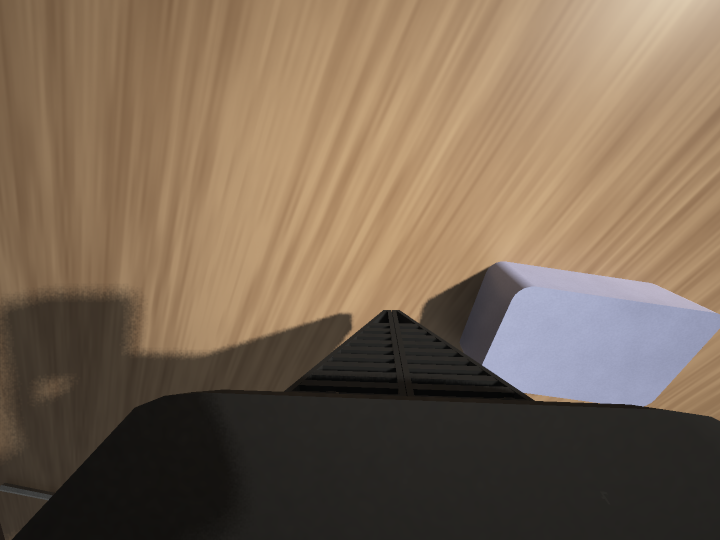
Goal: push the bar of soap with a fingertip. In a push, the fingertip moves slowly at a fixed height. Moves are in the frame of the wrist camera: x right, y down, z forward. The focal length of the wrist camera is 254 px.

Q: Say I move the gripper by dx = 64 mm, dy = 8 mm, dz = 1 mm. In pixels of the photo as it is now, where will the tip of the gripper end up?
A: [534, 337]

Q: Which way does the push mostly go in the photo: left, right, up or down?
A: right

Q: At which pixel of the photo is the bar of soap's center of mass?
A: [569, 335]

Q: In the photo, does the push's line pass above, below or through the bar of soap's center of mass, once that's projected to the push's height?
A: Through it

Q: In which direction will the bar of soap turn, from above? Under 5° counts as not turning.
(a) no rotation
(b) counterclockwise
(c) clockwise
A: a
